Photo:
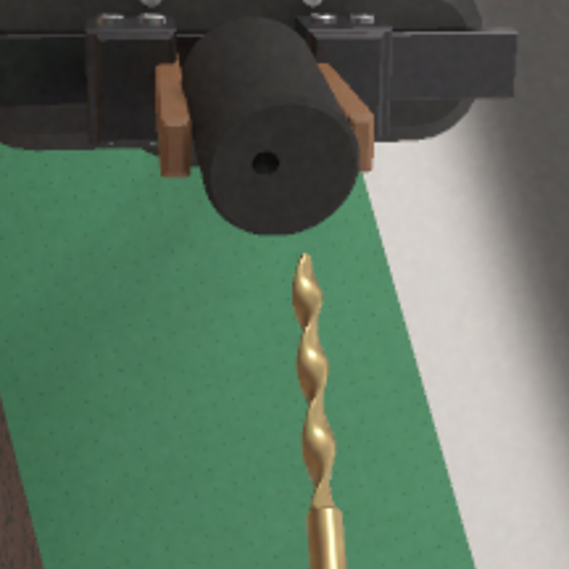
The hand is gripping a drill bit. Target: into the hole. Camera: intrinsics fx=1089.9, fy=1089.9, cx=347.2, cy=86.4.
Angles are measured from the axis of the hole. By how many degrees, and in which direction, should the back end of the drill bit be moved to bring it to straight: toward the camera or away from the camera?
20°, toward the camera
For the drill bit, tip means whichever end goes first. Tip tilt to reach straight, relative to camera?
20° away from the camera.
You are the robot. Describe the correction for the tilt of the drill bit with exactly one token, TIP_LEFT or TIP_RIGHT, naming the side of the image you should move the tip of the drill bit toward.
TIP_LEFT
